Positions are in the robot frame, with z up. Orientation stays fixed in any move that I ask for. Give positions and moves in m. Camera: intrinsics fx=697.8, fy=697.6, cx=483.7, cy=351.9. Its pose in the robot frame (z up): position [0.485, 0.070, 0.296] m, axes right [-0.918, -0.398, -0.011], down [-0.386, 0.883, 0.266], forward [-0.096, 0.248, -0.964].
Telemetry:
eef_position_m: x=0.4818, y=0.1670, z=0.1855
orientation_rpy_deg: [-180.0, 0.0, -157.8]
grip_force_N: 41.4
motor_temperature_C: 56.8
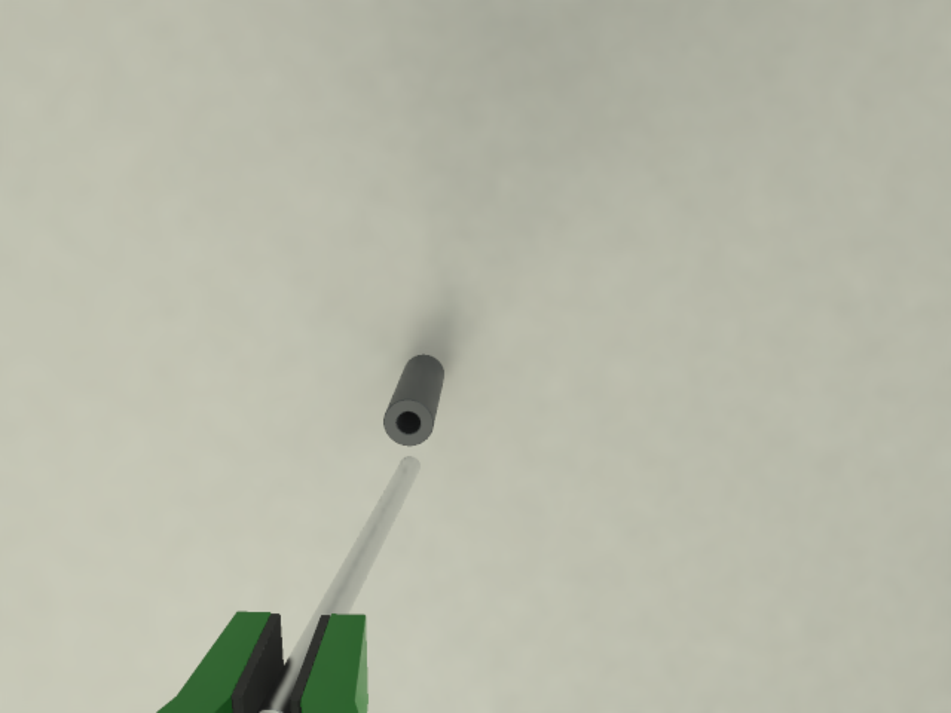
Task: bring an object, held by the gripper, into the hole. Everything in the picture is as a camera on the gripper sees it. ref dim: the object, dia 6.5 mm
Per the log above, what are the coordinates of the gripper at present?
x=0.4818, y=0.1670, z=0.1855
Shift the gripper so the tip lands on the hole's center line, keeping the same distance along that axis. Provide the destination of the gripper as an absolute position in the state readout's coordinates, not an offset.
x=0.4864, y=0.1663, z=0.1855
